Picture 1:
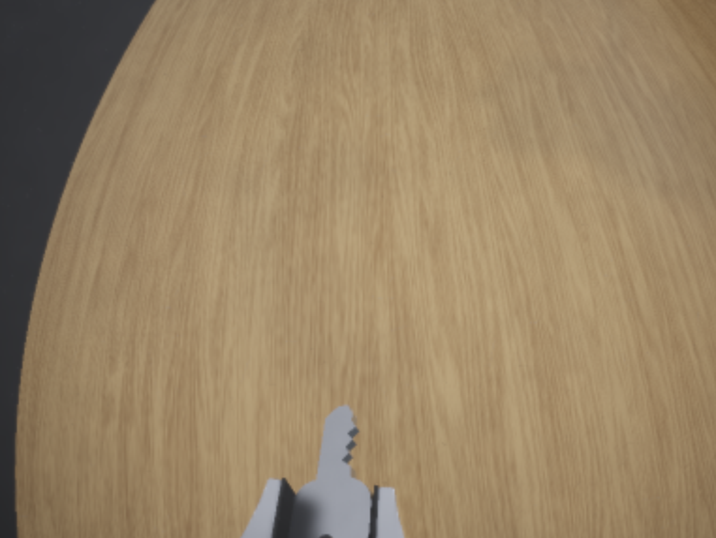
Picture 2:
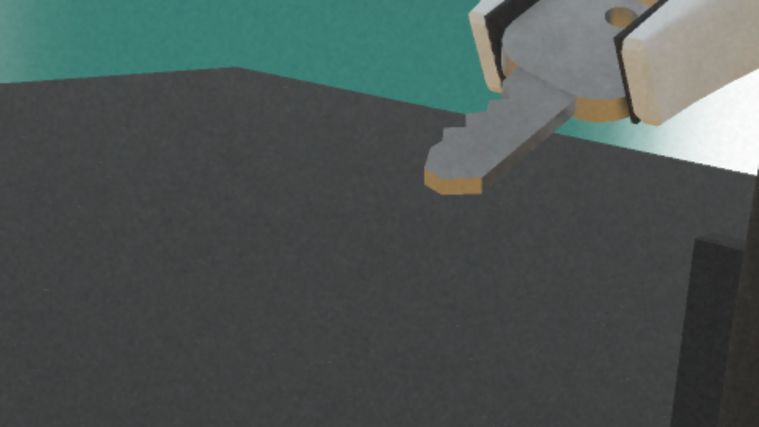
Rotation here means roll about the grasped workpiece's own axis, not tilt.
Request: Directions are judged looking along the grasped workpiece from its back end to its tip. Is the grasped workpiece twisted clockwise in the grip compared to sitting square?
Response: no
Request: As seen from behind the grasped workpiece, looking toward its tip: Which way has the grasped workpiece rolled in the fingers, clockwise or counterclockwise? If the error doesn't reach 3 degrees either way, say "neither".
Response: counterclockwise
